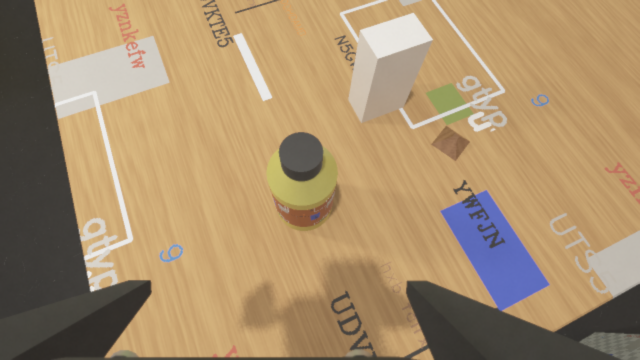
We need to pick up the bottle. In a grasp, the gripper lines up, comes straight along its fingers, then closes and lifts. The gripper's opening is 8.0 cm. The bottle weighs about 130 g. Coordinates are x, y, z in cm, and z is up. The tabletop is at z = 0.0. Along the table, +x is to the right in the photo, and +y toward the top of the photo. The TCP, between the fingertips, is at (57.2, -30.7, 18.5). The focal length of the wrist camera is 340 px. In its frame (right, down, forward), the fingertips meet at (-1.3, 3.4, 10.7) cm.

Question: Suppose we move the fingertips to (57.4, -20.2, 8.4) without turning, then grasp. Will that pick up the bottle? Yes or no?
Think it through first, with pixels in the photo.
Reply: Open fingertips: (245, 142) and (358, 143)
Their height above the table: 8.4 cm
Way in: clear.
The fingers overlap it by 2.6 cm from their tips.
Width at the pads: 2.7 cm
Once gripped, the pads press on it head-on.
Weight: about 130 g
Center of mass: (303, 186)
The pads can hold that.
Answer: Yes
